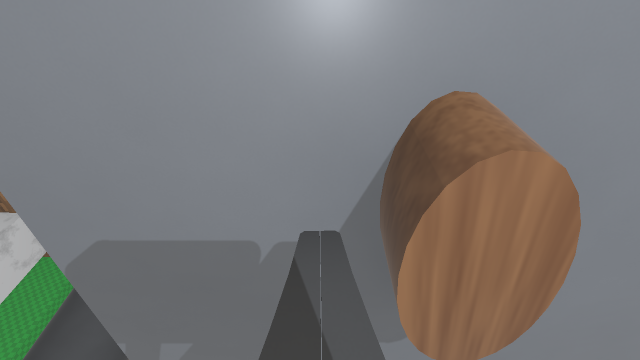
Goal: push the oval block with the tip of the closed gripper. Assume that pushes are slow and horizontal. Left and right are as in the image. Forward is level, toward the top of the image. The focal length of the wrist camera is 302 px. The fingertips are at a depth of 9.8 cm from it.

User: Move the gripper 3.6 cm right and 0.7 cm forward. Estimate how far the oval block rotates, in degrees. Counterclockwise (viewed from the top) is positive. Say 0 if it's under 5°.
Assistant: -19

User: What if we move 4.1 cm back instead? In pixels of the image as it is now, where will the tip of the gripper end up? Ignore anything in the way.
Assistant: (320, 303)

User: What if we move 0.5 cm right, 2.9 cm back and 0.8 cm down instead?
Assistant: (332, 269)

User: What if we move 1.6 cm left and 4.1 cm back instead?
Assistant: (279, 303)
